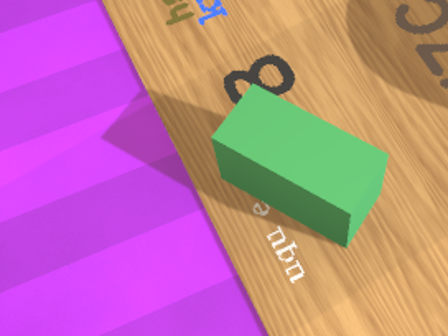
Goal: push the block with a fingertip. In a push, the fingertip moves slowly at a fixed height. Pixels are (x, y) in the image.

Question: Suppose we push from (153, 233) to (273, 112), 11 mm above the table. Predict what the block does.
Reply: It slides, and turns clockwise by about 50° (seen from above).
